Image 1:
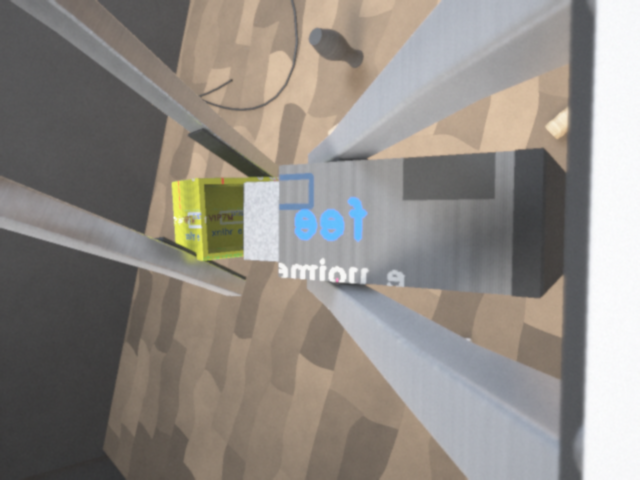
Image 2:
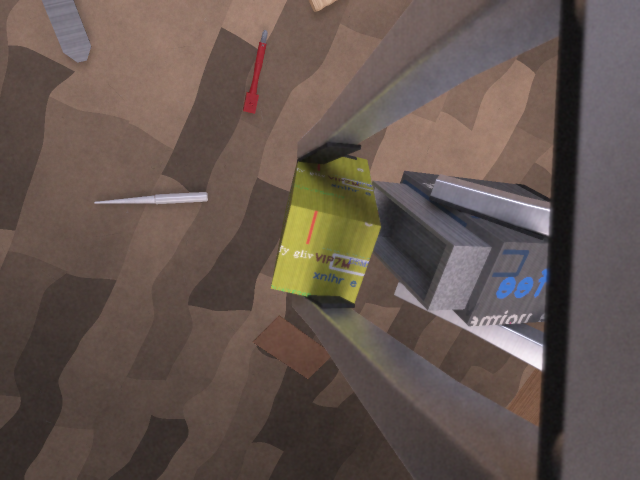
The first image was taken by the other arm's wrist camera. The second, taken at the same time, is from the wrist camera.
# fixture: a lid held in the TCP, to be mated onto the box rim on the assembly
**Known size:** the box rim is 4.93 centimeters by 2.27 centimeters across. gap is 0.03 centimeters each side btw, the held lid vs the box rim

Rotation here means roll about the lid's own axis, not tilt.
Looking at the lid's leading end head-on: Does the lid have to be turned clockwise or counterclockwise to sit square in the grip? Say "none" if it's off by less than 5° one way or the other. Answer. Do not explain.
clockwise
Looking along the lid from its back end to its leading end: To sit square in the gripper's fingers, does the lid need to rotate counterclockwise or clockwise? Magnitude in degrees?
counterclockwise, 27°
